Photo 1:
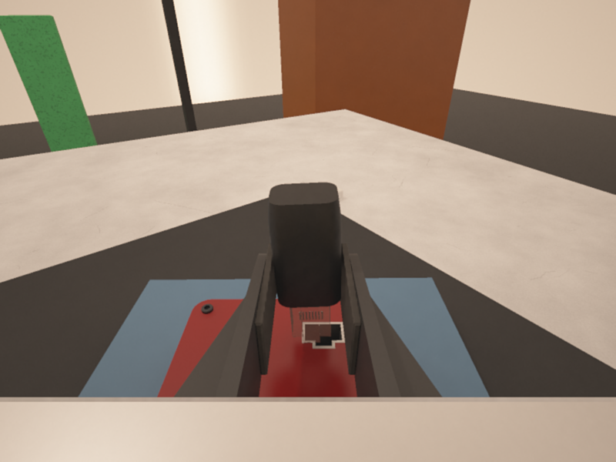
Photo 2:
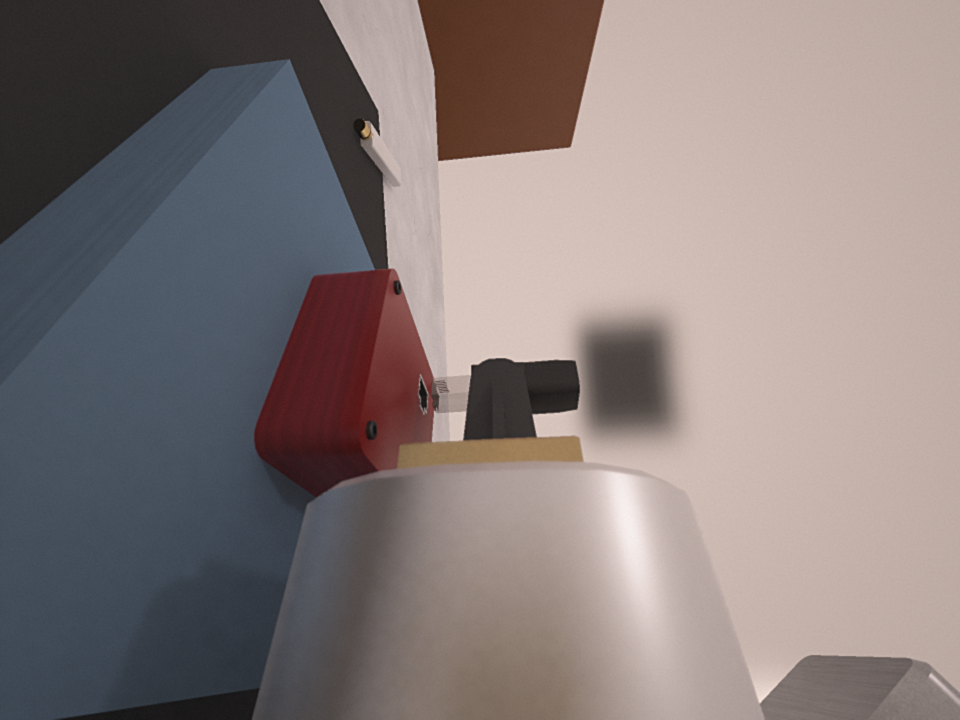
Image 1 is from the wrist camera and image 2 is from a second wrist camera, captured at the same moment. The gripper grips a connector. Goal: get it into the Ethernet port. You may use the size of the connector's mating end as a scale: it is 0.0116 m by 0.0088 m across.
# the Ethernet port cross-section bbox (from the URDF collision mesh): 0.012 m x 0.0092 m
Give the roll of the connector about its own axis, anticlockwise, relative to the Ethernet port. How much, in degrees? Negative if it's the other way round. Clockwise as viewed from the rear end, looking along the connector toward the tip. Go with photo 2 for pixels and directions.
0

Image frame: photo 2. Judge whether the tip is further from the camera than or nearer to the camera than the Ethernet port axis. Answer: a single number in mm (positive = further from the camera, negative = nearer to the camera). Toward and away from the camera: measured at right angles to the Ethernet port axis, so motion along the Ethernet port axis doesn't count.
-4.9

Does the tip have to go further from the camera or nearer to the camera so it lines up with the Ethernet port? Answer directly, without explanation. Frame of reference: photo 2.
further

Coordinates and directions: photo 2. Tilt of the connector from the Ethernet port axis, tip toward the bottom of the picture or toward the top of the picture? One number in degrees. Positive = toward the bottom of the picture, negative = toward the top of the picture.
1

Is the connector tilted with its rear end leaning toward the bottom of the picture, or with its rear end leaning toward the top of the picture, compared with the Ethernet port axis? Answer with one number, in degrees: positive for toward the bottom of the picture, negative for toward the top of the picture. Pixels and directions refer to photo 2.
-1

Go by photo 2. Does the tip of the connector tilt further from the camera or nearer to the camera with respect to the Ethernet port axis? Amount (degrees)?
further, 2°

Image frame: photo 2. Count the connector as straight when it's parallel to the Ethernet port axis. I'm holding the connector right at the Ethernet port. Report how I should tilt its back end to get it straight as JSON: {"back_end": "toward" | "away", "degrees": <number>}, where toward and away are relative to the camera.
{"back_end": "away", "degrees": 2}
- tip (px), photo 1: (311, 328)
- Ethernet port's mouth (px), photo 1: (323, 332)
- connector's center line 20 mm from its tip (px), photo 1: (308, 279)
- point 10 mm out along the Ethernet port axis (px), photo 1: (323, 310)
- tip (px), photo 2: (435, 395)
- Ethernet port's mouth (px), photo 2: (423, 394)
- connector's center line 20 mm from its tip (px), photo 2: (493, 391)
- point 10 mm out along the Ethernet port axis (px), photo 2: (451, 392)
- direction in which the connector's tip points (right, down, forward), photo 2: [-0.99, 0.08, 0.11]
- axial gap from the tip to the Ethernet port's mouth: 5.1 mm
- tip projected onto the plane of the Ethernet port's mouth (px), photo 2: (420, 396)
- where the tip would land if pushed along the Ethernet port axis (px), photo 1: (311, 339)
